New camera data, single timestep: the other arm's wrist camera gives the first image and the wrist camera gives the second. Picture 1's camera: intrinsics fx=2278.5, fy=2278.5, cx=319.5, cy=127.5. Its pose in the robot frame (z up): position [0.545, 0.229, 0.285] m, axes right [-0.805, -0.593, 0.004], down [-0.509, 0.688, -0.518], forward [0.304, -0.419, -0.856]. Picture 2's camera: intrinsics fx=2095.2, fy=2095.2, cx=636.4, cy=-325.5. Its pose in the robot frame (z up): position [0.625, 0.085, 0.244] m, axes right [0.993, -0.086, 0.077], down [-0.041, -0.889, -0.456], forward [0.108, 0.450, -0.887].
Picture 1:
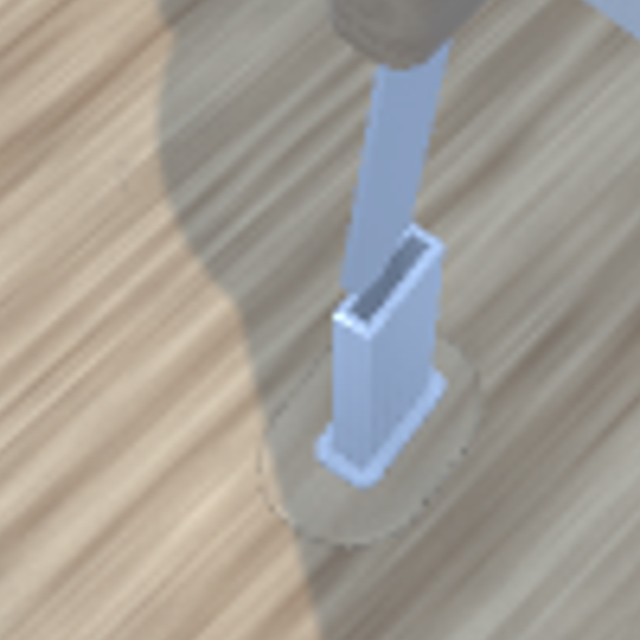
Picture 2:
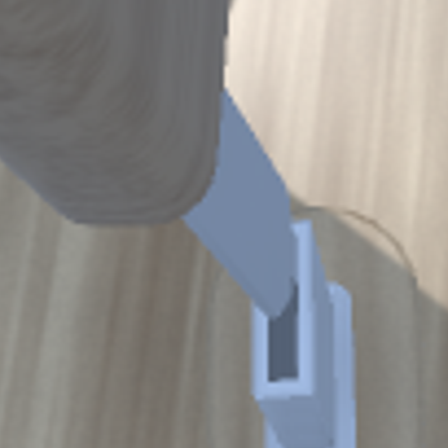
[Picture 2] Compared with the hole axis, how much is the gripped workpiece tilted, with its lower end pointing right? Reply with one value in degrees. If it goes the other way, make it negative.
4

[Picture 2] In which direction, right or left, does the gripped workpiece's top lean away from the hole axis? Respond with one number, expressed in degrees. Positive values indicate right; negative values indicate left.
-4

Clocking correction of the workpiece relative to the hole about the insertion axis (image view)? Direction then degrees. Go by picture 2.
CCW 5 deg

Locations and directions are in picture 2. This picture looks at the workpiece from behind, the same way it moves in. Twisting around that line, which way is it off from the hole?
Clockwise.

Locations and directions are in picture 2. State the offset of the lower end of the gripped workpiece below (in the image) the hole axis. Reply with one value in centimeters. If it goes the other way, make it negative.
-0.30

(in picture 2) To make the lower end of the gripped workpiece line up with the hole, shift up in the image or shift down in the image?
Down
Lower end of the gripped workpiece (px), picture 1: [369, 284]
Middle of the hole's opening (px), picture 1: [389, 277]
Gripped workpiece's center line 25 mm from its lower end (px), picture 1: [388, 187]
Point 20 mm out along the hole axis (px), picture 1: [395, 194]
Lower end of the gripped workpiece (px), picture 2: [290, 269]
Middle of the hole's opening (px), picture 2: [282, 307]
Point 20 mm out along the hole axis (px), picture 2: [265, 262]
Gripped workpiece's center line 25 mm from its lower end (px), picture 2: [246, 208]
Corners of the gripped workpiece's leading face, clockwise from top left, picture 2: [289, 245], [295, 245], [292, 294], [286, 294]
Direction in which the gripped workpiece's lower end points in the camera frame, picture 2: [0.00, 0.45, 0.89]
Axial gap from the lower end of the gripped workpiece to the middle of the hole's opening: 0.19 cm
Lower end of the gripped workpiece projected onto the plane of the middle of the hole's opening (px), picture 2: [292, 273]
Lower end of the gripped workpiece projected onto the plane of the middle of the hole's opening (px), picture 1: [369, 291]

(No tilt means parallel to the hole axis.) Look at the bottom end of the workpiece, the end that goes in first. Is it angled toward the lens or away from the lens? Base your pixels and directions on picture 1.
away
